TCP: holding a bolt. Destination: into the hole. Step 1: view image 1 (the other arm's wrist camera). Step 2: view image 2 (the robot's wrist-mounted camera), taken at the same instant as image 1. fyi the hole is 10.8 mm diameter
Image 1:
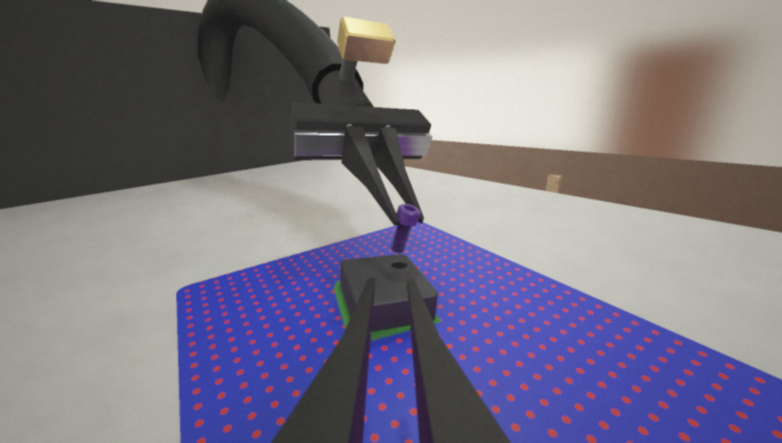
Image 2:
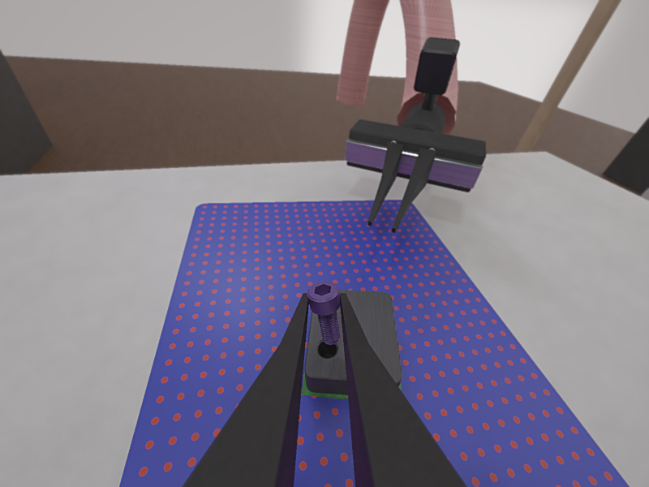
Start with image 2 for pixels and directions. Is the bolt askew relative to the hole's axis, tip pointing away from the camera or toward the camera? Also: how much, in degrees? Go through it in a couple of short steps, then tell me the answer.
If it were straight, the bolt would be seen about 31° from end-on
It's seen about 43° from end-on
Its back end leans 43 - 31 = 12° away from the camera, so its tip points toward the camera
Final answer: 12° toward
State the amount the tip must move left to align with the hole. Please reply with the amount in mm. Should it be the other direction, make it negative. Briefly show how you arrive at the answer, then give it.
Tip at (331, 337), hole at (327, 348)
Gap along the axis ≈ 11.6 mm
Pushed straight in, it lands at (331, 349)
Its miss has a component of 3.7 px right
Scale that way ≈ 1.77 px/mm
Offset = 3.7 / 1.77 = 2.1 mm
Final answer: +2.1
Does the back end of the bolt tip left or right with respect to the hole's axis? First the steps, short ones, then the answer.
Tip at (331, 337)
30 mm back along its center line: (323, 294)
If it were straight, that would be at (332, 303)
The difference has a component of 9.2 px left
At about 2.1 px/mm, that's 9.2 / 2.1 = 4.4 mm
Its back end leans asin(4.4 / 30) = 8° that way, so its tip points right
Final answer: left
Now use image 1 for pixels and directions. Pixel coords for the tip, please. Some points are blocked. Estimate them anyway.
(396, 249)
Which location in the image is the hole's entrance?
(398, 264)
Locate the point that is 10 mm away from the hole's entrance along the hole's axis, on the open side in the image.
(399, 251)
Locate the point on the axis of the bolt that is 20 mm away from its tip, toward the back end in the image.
(404, 225)
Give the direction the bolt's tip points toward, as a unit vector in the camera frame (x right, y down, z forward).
[-0.25, 0.87, 0.43]
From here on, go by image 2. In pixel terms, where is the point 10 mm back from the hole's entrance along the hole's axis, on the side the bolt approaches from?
(327, 338)
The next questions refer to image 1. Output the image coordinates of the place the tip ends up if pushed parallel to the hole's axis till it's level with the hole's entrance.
(396, 264)
